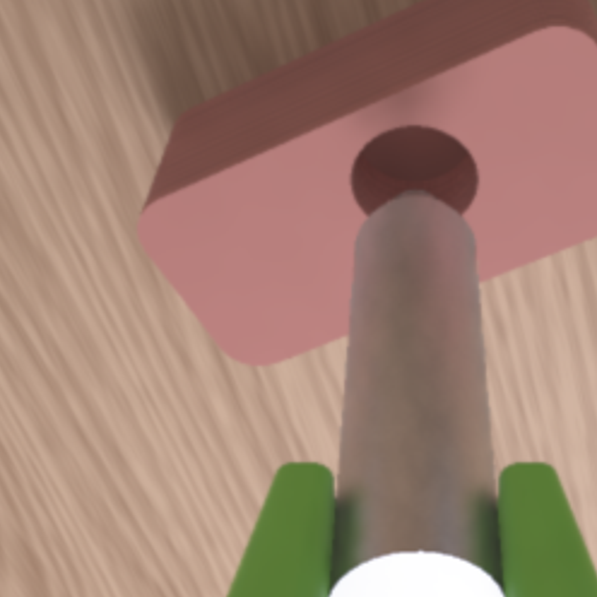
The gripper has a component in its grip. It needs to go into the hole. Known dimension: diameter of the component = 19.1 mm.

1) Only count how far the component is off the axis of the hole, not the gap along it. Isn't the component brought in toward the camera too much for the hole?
Yes
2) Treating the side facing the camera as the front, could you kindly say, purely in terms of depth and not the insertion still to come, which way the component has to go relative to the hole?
Toward the back
